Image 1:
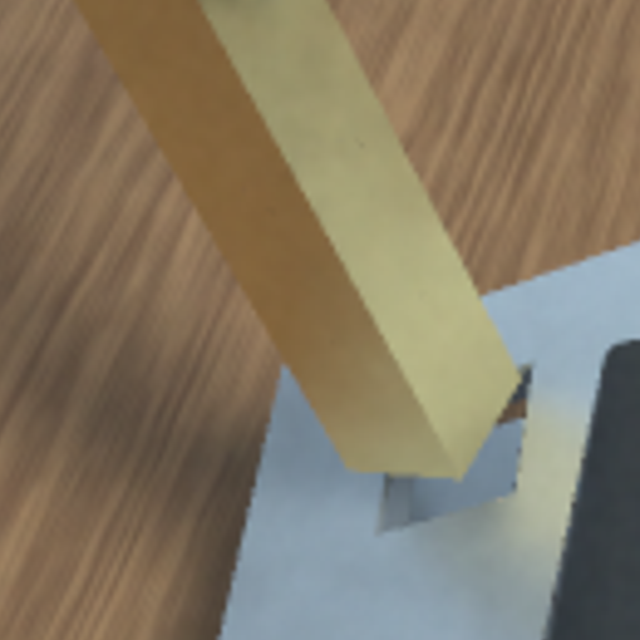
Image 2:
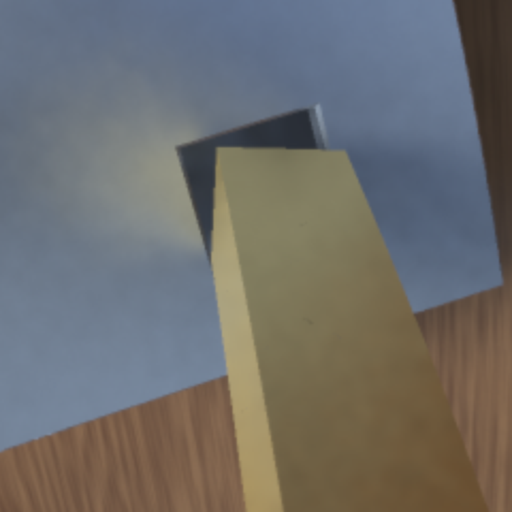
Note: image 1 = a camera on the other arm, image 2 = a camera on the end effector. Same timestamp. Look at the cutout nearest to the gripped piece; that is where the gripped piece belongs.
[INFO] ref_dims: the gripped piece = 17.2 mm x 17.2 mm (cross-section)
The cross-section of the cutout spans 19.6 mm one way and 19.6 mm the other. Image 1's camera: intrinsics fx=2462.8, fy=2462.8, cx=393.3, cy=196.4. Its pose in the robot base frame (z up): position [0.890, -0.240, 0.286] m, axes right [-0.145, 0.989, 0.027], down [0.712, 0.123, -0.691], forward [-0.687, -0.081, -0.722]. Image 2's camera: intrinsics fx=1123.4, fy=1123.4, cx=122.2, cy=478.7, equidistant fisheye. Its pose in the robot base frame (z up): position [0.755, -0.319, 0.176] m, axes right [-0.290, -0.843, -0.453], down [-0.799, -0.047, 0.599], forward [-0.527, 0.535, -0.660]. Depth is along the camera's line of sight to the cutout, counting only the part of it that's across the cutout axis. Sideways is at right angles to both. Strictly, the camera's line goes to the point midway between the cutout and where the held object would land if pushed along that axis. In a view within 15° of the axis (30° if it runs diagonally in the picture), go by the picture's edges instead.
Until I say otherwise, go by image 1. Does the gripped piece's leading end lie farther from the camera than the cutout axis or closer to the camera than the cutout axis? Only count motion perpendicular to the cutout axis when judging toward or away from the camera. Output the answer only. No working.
Farther

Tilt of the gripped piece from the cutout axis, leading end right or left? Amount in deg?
Left, 12°

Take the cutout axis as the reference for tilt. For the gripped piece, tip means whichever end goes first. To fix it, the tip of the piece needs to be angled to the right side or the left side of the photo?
It needs to be angled to the right side.

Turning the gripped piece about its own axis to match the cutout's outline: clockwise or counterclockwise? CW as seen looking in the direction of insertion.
Counterclockwise
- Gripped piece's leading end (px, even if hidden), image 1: (437, 428)
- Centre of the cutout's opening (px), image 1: (454, 448)
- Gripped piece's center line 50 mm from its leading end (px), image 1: (266, 117)
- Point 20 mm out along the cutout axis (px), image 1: (362, 352)
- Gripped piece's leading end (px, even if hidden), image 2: (276, 203)
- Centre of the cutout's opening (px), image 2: (266, 192)
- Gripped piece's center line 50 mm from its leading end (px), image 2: (335, 429)
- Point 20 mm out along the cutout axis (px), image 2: (306, 239)
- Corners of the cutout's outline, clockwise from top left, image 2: (180, 149), (316, 107), (346, 235), (217, 276)
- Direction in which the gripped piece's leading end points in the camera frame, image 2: [-0.01, -0.65, 0.76]
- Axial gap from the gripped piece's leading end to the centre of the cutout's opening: 3 mm
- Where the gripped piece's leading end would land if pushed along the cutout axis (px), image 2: (270, 196)
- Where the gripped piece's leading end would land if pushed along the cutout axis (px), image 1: (452, 444)

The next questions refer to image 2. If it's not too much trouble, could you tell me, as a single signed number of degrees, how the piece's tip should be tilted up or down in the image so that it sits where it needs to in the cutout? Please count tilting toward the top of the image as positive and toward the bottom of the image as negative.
-9°

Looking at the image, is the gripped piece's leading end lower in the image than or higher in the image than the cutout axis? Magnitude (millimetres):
Lower, 1 mm
